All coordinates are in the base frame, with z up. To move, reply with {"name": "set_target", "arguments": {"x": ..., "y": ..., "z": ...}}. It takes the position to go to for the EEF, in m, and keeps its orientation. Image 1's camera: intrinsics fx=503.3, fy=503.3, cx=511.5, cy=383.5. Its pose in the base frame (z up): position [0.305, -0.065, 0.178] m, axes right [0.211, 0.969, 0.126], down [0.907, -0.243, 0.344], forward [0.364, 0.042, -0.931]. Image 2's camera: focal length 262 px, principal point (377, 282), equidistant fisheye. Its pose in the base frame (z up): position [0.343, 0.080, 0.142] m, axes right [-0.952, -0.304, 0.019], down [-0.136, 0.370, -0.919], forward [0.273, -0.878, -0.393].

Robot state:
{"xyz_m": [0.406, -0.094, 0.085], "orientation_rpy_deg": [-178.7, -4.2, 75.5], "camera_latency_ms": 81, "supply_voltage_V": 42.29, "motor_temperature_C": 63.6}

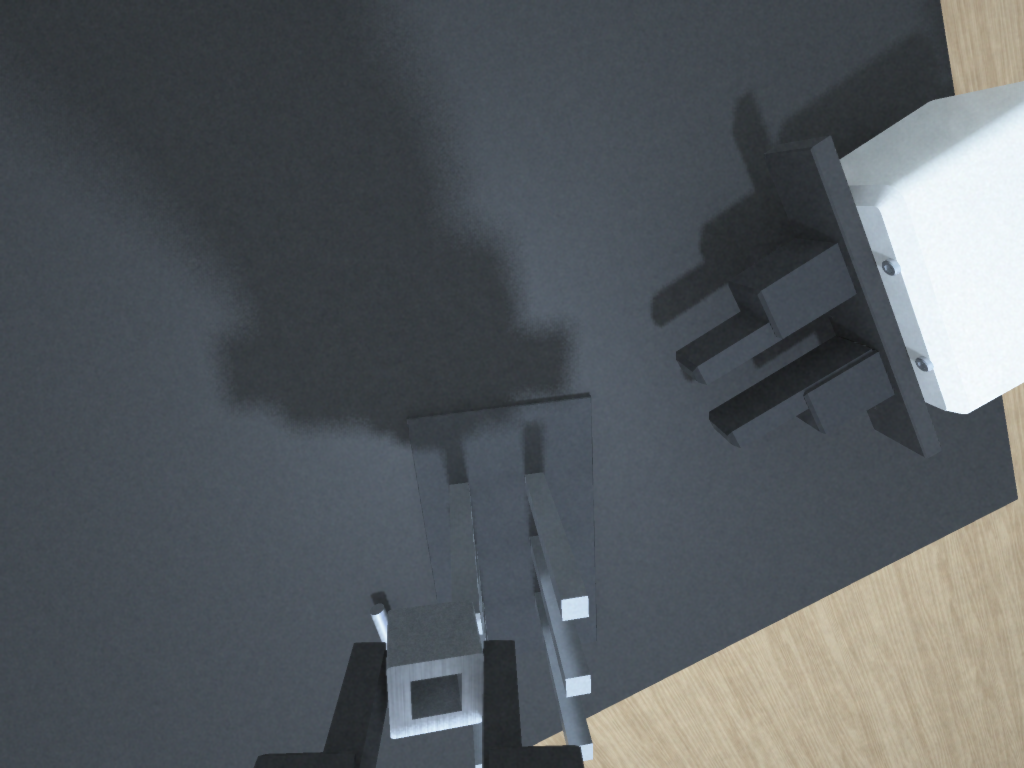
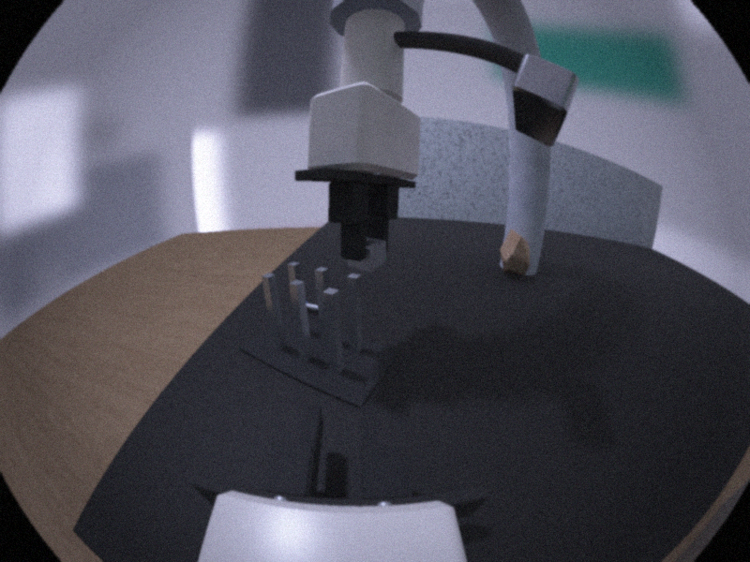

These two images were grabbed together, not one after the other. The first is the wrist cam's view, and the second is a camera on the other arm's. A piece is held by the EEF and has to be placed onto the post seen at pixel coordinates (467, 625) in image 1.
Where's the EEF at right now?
[0.406, -0.094, 0.085]
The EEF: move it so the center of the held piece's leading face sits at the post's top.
{"name": "set_target", "arguments": {"x": 0.413, "y": -0.086, "z": 0.078}}
